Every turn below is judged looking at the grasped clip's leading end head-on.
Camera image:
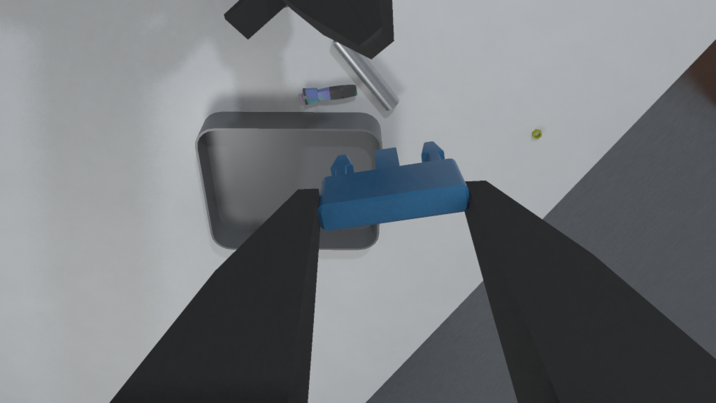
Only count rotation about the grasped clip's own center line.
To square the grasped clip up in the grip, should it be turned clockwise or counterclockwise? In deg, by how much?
Counterclockwise, 6 degrees
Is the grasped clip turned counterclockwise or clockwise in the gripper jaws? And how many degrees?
Clockwise, 6 degrees
